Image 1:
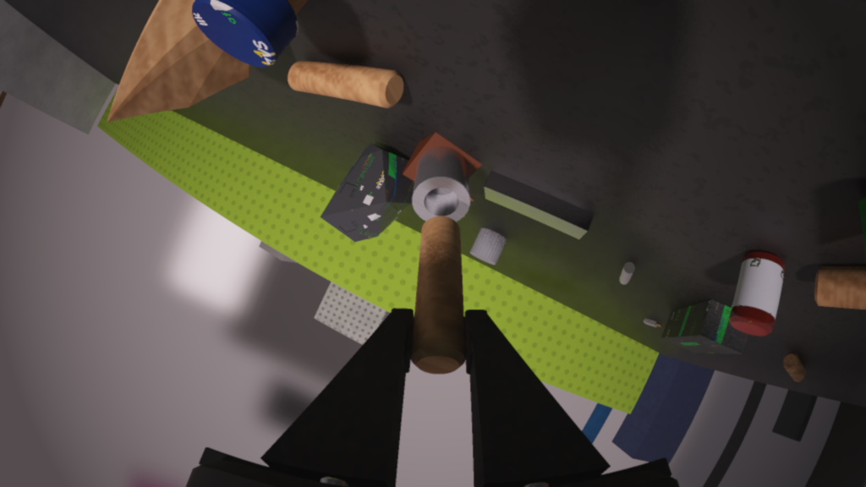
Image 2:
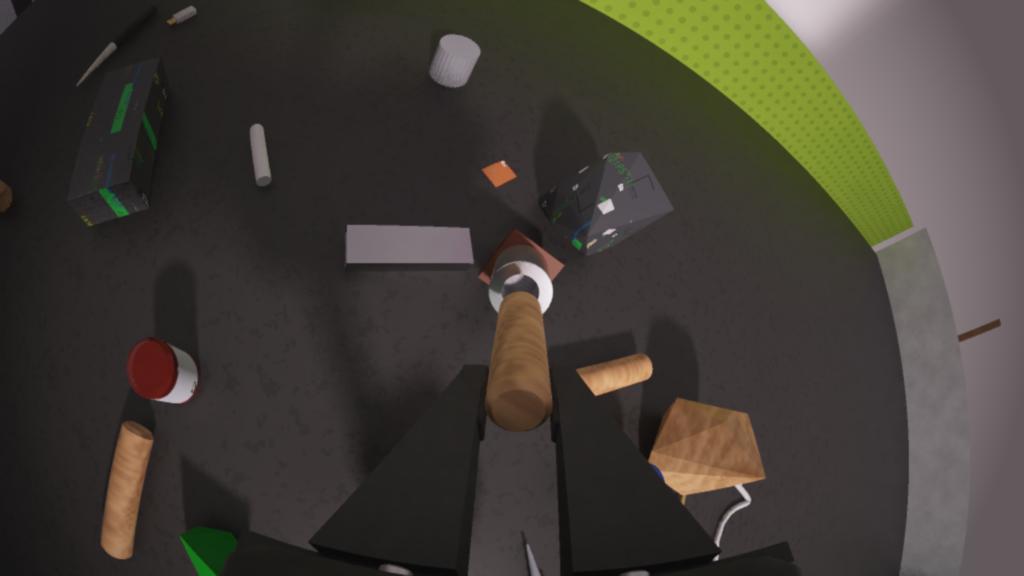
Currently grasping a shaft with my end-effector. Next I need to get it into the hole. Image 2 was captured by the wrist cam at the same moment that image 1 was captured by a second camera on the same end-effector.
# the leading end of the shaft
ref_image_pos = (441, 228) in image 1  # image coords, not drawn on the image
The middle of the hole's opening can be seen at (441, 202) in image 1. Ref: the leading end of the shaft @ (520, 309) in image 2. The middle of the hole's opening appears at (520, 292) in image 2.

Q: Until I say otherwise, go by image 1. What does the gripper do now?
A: It's lined up and straight, so push it straight in.
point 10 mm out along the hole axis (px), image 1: (441, 214)
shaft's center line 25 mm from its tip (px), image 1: (440, 268)
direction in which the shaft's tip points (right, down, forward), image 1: [0.03, -0.67, 0.74]
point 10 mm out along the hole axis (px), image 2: (520, 300)
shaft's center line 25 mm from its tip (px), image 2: (519, 336)
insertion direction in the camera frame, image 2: [0.03, -0.32, 0.95]
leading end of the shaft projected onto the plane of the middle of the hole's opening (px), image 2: (520, 292)
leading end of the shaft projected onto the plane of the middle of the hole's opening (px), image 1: (441, 202)
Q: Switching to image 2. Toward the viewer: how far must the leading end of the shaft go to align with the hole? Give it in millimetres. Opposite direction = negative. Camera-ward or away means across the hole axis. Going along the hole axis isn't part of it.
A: 0.0
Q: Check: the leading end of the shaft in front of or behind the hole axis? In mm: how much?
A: 0.0 mm
